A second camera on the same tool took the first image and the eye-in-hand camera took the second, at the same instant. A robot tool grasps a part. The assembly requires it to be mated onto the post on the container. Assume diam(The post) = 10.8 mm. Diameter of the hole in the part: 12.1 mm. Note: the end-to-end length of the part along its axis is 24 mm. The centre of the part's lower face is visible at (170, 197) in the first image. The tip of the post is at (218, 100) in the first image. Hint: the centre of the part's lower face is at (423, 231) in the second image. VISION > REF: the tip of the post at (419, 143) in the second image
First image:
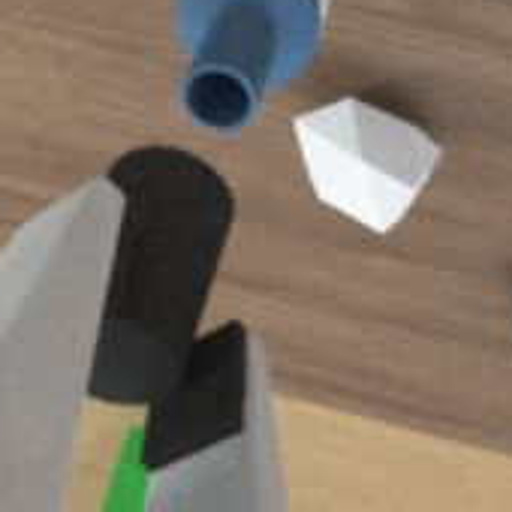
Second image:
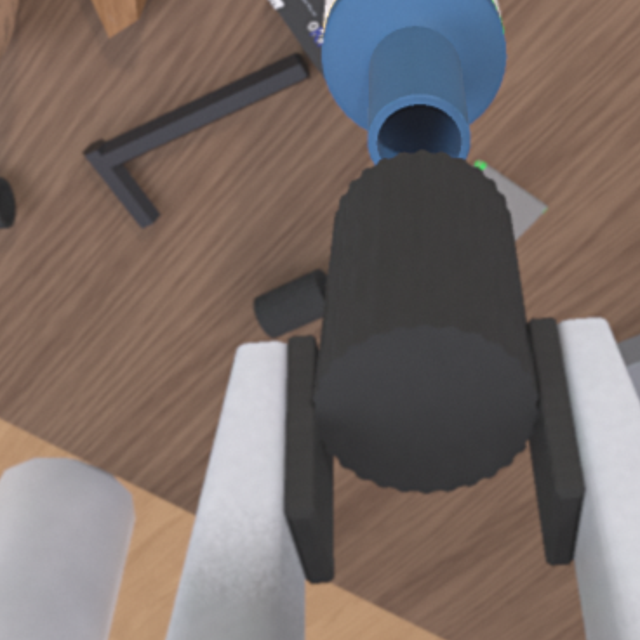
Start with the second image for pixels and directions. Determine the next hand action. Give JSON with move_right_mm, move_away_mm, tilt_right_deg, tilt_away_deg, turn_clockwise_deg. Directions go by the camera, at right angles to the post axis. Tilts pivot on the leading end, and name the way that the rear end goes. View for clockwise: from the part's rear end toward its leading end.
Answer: {"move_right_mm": 0.1, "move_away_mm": 2.0, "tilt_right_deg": 1, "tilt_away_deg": 2, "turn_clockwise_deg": 0}
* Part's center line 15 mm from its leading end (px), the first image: (132, 291)
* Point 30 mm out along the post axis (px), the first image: (158, 252)
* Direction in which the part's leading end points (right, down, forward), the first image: [0.21, -0.72, 0.66]
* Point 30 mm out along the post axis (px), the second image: (429, 323)
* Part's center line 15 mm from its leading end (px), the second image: (424, 334)
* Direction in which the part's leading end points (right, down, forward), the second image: [-0.02, -0.63, 0.77]
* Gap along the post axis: 19.5 mm
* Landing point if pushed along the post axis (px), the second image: (417, 126)
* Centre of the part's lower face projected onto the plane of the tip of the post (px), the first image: (207, 106)
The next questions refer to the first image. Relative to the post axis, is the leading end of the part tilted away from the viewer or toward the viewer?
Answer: Toward
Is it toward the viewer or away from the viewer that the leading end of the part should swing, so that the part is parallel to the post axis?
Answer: Away
